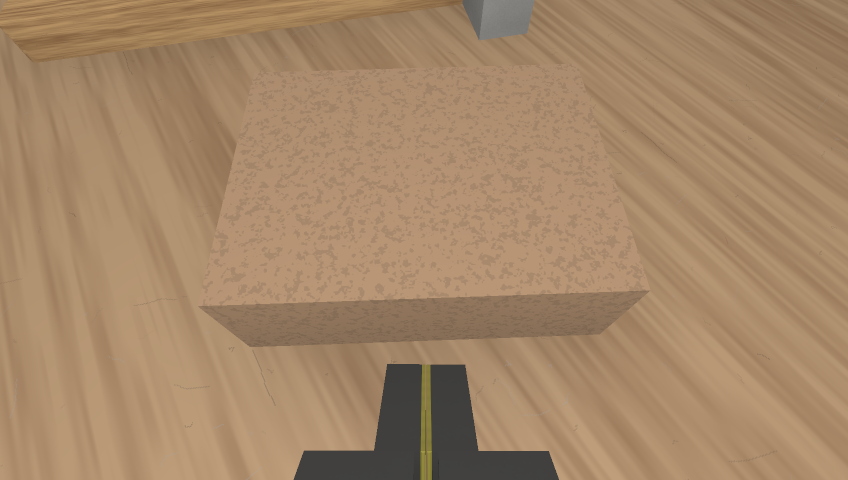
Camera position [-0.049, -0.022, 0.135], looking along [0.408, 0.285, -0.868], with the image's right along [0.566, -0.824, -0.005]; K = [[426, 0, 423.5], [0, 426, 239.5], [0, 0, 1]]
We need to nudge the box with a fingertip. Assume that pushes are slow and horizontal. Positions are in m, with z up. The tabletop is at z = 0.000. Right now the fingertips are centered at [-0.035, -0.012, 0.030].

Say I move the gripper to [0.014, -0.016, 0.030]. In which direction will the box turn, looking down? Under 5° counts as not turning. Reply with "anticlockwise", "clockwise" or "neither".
anticlockwise
